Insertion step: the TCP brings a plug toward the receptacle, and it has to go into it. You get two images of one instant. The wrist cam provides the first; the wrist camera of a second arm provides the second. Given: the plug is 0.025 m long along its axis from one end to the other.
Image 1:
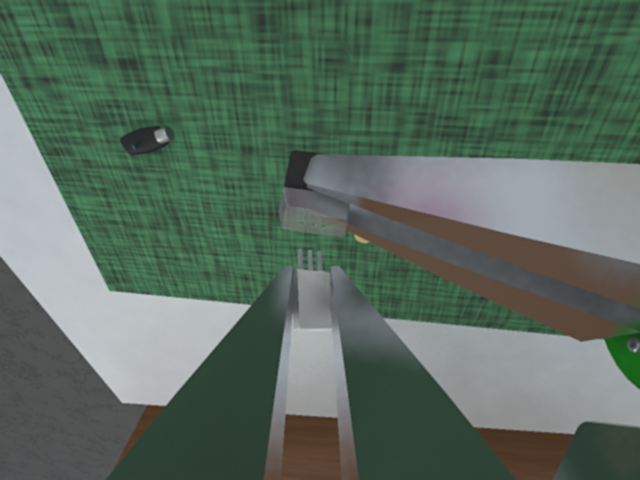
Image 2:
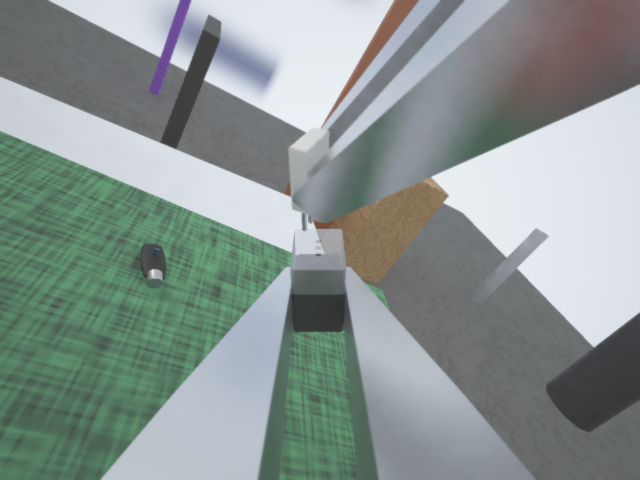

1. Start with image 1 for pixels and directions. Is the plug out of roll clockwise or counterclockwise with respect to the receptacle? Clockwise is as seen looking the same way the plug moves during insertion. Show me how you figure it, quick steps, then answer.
Across its tip, its midline runs from (298, 249) to (320, 251)
Matched to the receptacle, that would run from (297, 251) to (322, 249)
So it's rolled about 28° clockwise
Answer: Clockwise
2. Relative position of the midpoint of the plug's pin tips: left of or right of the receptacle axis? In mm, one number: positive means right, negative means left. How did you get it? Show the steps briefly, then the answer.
Tip at (309, 250), receptacle at (313, 224)
Gap along the axis ≈ 8.2 mm
Pushed straight in, it lands at (313, 227)
Its miss has a component of 0.6 px right
Scale that way ≈ 3.04 px/mm
Offset = 0.6 / 3.04 = 0.2 mm
Answer: +0.2
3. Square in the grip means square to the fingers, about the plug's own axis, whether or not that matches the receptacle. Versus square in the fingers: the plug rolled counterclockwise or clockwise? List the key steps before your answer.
Across its tip, its midline runs from (298, 249) to (320, 251)
Square in the fingers, that would run from (297, 251) to (322, 249)
So it's rolled about 27° clockwise
Answer: Clockwise
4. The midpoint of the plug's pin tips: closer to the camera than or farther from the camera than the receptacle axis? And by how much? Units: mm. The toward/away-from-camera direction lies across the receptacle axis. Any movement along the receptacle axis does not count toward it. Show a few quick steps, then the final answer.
Image 1: tip at (309, 250), receptacle at (313, 224)
Image 2: tip at (310, 222), receptacle at (318, 247)
Let g be the gap along the axis, d the offset away from image 1's camera, and s the offset to the right in image 1
s ≈ 0.2 mm
In image 1 it looks 8.3 mm out along the axis: 0.92 g + 0.4 d = 8.3
In image 2 it looks -2.0 mm across the axis (right is positive): -1.0 d - 0.06 s = -2.0
Solving: g = 8.2 mm, d = 2.0 mm
Answer: Farther, 2.0 mm
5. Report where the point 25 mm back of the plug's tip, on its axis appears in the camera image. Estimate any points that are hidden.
(313, 329)
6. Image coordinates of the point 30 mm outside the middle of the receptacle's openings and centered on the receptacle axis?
(298, 316)
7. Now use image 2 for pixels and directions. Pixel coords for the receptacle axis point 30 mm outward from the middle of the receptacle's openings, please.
(318, 144)
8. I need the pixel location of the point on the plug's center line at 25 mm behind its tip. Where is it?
(309, 139)
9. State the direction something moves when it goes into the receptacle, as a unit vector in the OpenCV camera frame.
[0.00, 0.86, 0.51]
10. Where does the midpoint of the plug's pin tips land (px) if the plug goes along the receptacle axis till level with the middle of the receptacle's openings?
(311, 247)
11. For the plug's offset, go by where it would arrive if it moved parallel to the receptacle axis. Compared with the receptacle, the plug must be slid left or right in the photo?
Right
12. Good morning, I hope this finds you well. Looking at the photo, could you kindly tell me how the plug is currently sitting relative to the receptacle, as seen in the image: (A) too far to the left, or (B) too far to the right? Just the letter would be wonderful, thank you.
A
